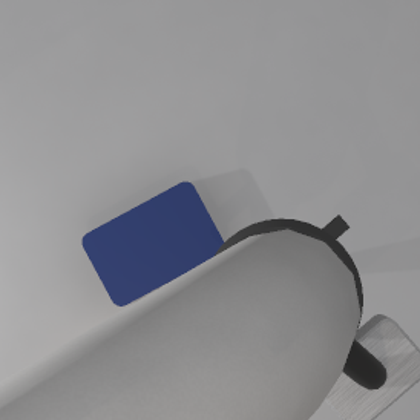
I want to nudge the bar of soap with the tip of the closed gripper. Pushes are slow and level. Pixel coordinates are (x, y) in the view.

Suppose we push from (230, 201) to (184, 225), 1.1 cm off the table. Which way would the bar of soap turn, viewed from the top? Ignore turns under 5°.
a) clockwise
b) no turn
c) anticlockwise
b
